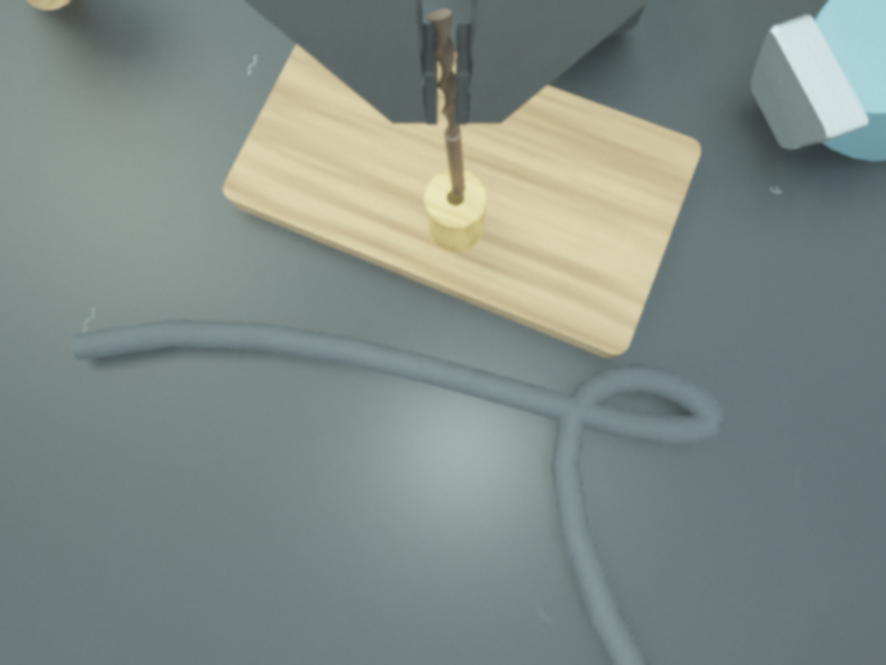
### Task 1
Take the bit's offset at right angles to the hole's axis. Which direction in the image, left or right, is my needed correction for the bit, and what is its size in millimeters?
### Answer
Left, 0.7 mm
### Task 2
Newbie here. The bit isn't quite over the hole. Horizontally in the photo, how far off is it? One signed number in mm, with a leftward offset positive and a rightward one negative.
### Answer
-0.7 mm
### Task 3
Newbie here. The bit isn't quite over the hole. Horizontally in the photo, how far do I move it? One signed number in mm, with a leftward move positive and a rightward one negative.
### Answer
+0.7 mm
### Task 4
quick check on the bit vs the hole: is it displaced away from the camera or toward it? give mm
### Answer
away from the camera, 1.5 mm
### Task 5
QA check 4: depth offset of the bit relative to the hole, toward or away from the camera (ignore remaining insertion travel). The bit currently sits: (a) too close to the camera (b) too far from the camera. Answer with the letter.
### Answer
b
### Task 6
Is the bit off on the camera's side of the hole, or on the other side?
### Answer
the other side
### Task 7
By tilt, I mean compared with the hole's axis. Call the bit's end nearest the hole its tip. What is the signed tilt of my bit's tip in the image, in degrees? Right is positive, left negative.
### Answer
2.0°
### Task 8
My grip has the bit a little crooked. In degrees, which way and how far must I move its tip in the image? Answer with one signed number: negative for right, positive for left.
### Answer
2.0°
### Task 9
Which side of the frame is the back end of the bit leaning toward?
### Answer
Left
